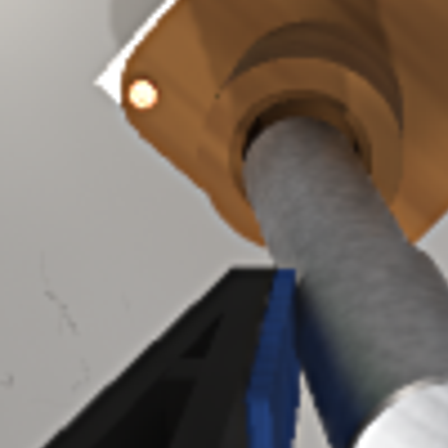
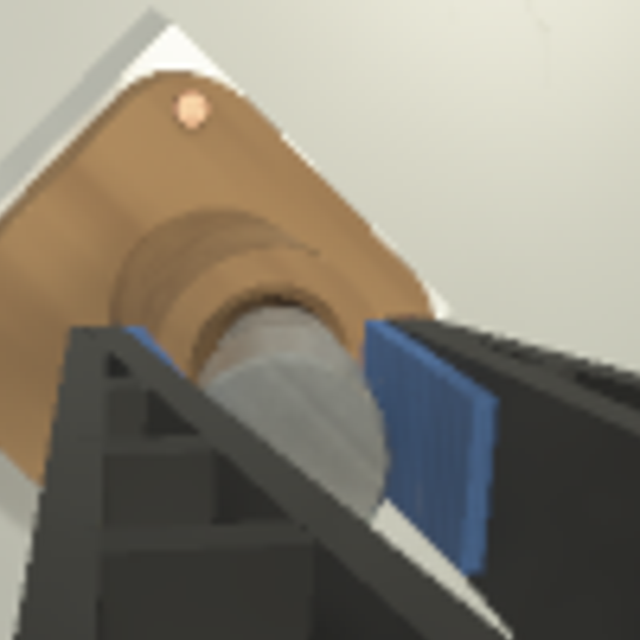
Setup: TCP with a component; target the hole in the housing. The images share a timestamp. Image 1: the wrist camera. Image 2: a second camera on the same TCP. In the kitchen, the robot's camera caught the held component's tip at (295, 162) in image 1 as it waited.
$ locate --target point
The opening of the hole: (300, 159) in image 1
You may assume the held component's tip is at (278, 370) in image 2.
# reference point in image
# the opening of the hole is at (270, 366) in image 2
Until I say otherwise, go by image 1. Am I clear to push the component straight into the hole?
No. Swing the component's back end 17° to the left and 3° toward the viewer, pivoting on its tip. Then push it straight in.

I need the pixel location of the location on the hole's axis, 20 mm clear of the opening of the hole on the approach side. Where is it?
(285, 213)

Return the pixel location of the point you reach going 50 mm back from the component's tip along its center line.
(414, 404)

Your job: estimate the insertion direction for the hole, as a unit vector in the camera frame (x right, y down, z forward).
[-0.01, -0.30, 0.95]

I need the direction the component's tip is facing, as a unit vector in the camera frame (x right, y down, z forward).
[-0.28, -0.42, 0.87]

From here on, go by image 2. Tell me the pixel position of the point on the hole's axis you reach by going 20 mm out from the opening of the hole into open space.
(327, 419)

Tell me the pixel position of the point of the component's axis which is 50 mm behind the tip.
(283, 445)

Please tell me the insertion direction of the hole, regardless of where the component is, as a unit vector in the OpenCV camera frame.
[-0.09, -0.16, 0.98]

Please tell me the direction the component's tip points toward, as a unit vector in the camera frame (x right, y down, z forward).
[0.18, -0.02, 0.98]

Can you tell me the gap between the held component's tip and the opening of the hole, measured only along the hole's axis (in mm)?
1.6 mm

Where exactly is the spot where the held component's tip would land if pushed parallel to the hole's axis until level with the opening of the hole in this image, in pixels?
(274, 366)

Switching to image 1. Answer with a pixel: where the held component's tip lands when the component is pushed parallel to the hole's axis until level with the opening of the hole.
(296, 159)
